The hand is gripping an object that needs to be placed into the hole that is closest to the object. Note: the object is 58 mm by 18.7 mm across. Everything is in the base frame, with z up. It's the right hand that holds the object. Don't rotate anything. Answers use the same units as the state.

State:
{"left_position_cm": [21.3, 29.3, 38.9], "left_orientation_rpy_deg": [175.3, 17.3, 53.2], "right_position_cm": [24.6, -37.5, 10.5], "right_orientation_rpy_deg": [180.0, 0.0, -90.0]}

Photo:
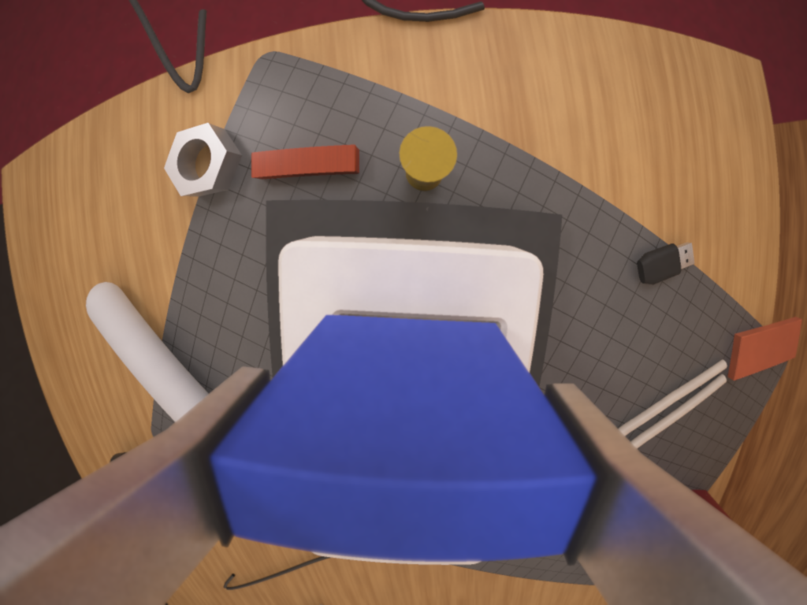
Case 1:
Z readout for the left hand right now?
38.9 cm
